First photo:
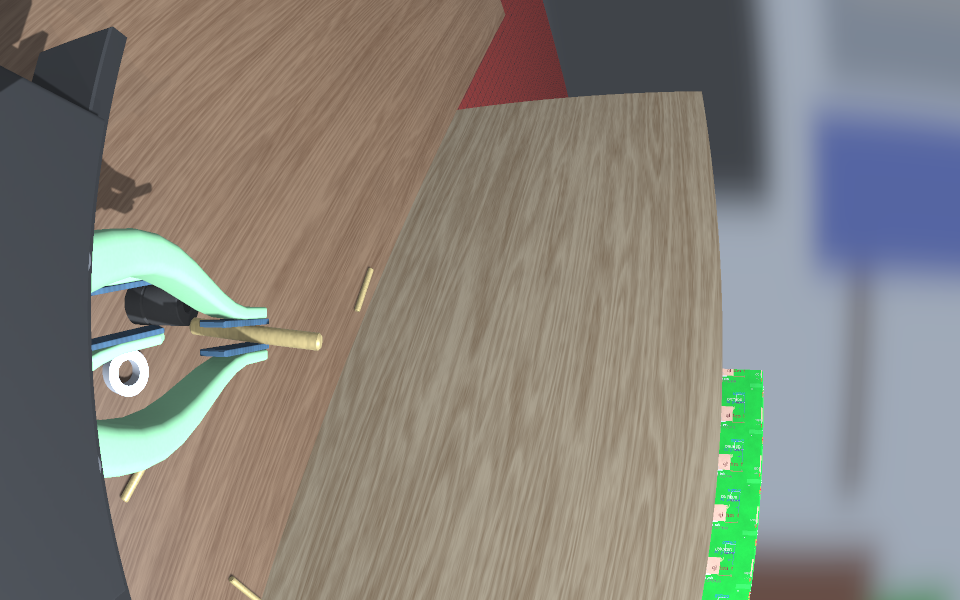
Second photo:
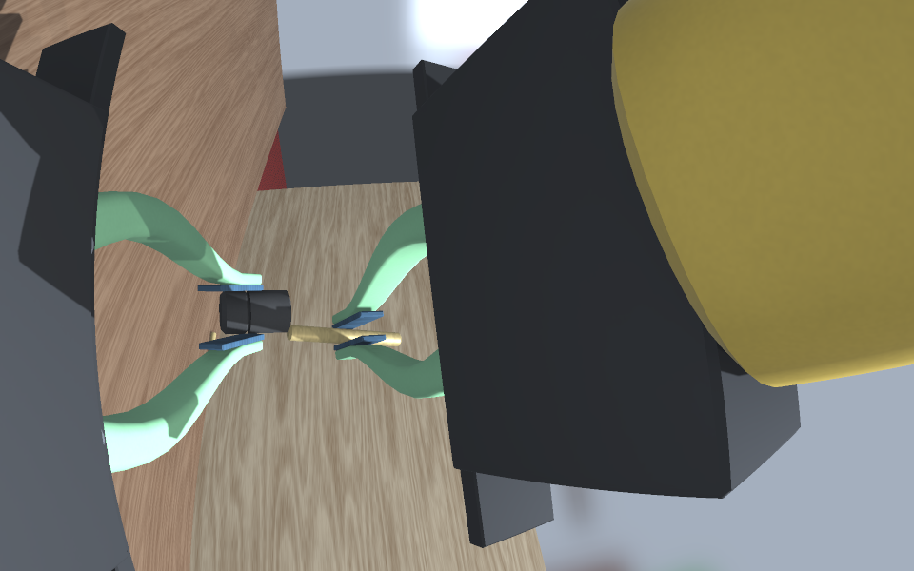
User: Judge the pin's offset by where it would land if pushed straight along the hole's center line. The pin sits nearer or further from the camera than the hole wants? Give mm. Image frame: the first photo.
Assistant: Further, 2 mm.
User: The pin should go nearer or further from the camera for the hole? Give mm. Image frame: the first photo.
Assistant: Nearer, 2 mm.
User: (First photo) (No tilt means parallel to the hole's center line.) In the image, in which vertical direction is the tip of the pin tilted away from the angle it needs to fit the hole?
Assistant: Up
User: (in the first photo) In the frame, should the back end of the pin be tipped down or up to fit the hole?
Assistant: up
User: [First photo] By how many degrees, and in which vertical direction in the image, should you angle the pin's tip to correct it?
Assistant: 5° down
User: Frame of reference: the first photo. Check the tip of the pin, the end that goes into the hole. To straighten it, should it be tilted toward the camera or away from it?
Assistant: Away from it
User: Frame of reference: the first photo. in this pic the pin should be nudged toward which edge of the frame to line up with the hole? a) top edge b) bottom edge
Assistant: a
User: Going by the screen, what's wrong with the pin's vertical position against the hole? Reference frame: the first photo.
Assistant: It's low
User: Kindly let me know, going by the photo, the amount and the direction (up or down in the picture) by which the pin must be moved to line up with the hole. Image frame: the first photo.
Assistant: Up, 8 mm
